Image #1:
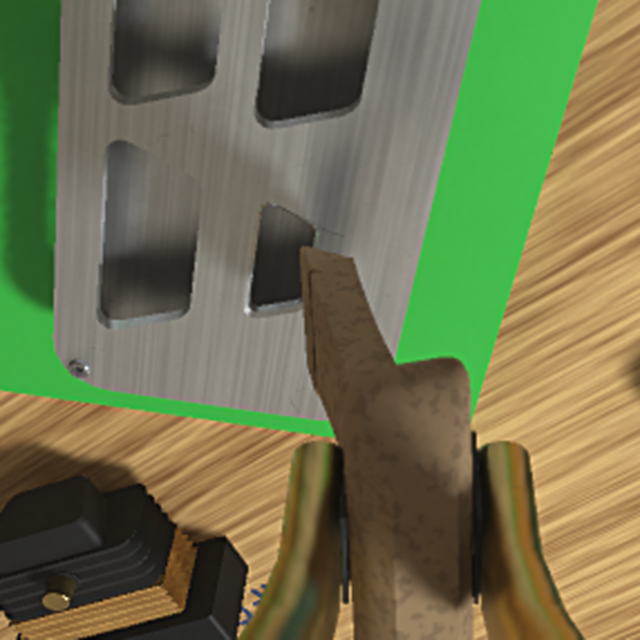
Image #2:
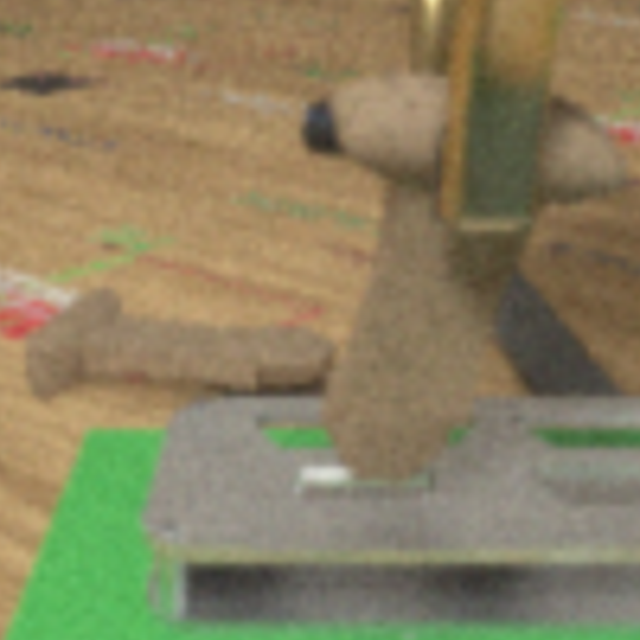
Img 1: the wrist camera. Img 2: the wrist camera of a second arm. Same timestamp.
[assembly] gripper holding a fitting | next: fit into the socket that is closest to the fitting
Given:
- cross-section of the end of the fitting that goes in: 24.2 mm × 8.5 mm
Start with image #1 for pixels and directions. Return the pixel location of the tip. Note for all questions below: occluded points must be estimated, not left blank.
(318, 282)

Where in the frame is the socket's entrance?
(281, 265)

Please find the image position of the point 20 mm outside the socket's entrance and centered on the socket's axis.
(267, 338)

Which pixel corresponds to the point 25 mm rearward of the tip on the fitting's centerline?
(345, 354)

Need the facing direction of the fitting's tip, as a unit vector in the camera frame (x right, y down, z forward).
[-0.25, -0.29, 0.92]

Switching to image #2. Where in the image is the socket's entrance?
(365, 485)

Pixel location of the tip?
(377, 472)

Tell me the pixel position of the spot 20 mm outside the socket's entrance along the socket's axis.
(365, 381)

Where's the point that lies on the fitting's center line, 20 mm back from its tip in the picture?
(406, 381)

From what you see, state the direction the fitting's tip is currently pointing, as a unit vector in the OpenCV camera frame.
[-0.18, 0.80, 0.57]

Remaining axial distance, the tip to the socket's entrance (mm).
5.8 mm

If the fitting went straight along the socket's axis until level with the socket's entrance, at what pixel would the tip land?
(377, 502)

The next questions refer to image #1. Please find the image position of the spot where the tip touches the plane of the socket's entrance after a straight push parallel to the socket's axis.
(321, 262)

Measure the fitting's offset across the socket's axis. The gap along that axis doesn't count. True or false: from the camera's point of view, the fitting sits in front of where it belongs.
True

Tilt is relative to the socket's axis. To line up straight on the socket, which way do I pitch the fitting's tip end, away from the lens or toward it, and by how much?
Toward the lens, 14°

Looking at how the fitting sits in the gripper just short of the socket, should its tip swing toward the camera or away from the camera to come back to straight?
Its tip should swing 14° toward the camera.

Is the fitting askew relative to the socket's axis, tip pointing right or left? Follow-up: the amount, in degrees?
13 degrees left

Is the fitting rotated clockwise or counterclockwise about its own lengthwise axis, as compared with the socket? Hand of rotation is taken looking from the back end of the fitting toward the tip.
counterclockwise

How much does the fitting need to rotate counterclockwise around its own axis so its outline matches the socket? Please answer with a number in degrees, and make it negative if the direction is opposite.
-11

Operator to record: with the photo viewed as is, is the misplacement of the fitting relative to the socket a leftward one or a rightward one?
Rightward

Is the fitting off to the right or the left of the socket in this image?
The right
